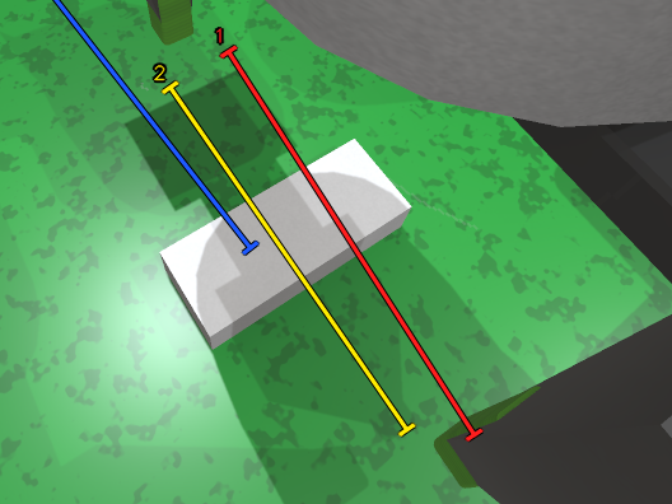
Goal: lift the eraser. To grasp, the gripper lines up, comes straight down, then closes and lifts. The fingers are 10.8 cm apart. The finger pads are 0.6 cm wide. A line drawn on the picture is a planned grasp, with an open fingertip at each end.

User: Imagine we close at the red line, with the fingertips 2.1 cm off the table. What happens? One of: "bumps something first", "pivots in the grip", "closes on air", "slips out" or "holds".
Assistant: closes on air
